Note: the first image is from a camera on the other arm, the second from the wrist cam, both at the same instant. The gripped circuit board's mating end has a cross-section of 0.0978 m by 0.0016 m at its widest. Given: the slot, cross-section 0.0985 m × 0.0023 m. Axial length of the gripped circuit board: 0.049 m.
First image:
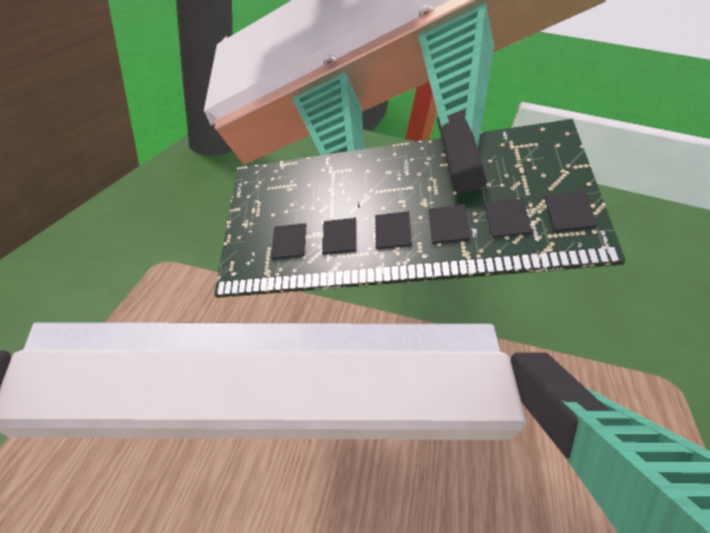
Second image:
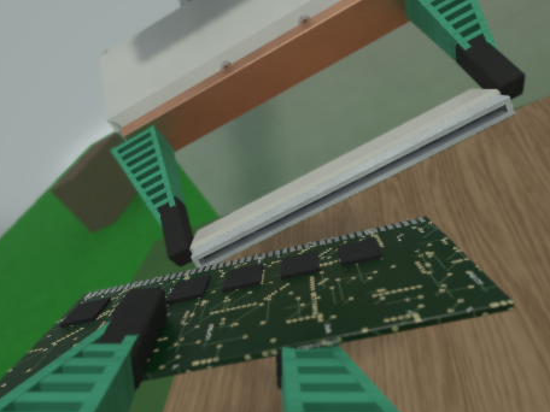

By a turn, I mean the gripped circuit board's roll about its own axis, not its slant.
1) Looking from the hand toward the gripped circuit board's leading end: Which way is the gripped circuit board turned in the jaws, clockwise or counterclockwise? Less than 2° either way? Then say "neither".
Counterclockwise
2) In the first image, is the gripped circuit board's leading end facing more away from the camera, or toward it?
Toward
